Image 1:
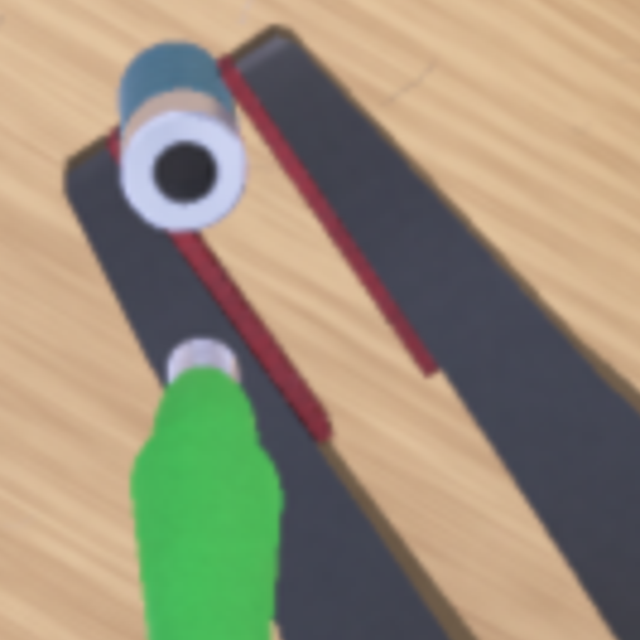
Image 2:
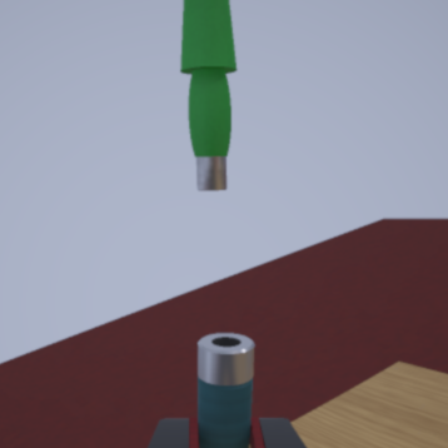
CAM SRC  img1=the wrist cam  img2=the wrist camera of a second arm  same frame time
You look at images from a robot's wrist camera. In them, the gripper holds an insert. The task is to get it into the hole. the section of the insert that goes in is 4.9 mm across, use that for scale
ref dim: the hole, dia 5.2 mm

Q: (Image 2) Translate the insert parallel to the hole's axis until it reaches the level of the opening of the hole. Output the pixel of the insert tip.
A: (210, 351)

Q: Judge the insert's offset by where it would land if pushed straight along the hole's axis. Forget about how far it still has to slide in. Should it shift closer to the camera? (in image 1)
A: Yes

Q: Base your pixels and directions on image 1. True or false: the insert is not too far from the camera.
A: False

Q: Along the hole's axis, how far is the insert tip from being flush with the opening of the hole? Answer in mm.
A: 27.9 mm

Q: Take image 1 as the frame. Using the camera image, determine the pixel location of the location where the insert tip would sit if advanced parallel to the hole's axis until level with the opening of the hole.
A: (185, 237)

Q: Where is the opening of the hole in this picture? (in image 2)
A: (226, 341)

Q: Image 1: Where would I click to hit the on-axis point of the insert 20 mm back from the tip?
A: (205, 494)

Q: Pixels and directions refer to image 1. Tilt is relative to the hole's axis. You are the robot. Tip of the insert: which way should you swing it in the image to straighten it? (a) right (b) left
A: b

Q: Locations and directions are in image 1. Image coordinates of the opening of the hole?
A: (185, 172)

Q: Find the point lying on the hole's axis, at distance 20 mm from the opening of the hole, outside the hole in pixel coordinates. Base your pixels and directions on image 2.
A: (228, 233)

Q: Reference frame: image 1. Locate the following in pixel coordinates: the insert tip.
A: (202, 370)

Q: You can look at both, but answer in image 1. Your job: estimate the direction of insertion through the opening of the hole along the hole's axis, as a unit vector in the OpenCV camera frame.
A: [0.00, -0.34, 0.94]

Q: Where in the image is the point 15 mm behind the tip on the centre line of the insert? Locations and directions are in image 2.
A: (209, 98)

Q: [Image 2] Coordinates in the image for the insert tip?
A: (212, 189)
